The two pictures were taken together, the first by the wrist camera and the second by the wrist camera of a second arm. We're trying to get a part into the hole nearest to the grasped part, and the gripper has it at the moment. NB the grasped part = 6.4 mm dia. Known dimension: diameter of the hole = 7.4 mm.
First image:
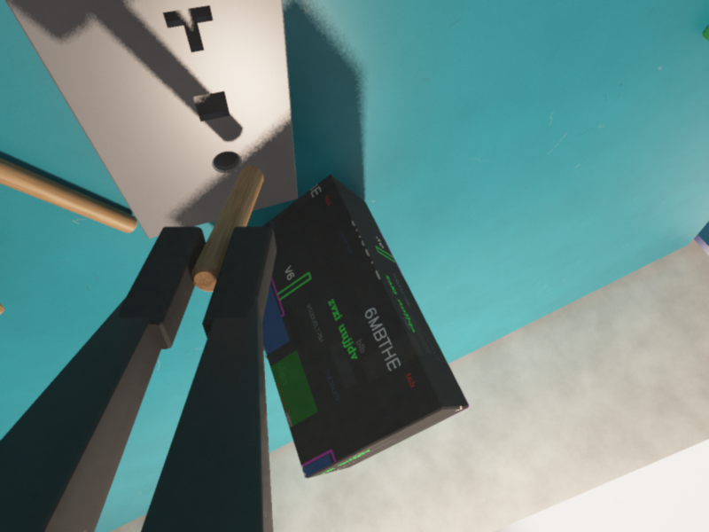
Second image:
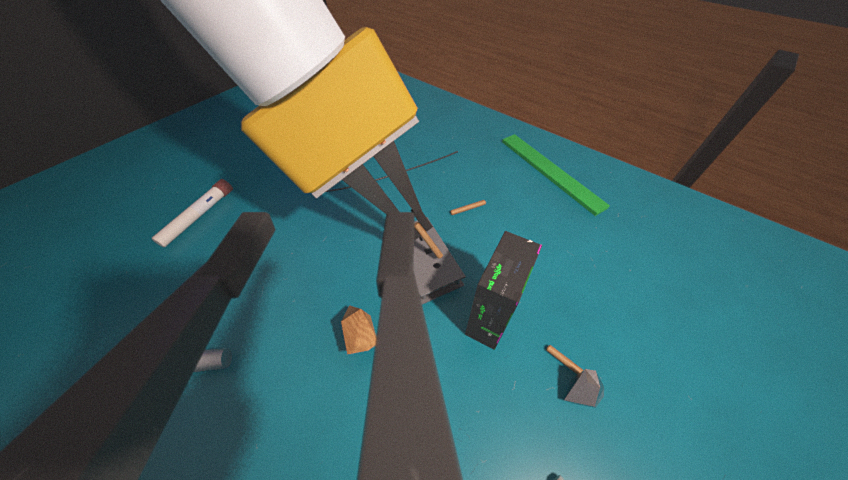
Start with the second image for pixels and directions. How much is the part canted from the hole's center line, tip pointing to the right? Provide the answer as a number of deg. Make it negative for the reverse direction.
31

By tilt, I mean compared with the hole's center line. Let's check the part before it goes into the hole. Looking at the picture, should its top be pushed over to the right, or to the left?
Right

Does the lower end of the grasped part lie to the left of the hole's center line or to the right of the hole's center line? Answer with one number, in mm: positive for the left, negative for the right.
-3.5

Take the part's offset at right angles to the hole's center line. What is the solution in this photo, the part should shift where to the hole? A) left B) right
A

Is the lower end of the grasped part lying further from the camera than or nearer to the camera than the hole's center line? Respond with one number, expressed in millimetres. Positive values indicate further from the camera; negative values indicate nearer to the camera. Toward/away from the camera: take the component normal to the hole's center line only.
4.5

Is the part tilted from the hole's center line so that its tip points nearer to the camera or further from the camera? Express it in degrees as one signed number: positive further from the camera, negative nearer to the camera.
-11

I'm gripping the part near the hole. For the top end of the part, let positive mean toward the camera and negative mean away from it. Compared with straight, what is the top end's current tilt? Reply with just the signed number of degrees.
-11
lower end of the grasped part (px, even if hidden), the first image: x=252, y=175
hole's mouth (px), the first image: x=226, y=162
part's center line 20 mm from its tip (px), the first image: x=237, y=210
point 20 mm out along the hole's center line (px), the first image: x=245, y=215
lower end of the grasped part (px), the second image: x=440, y=256
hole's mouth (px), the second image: x=436, y=265
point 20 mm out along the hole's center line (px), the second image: x=437, y=253
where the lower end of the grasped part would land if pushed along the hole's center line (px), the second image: x=440, y=261
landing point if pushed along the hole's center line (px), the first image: x=243, y=152

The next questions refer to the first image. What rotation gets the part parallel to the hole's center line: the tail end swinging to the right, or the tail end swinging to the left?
right
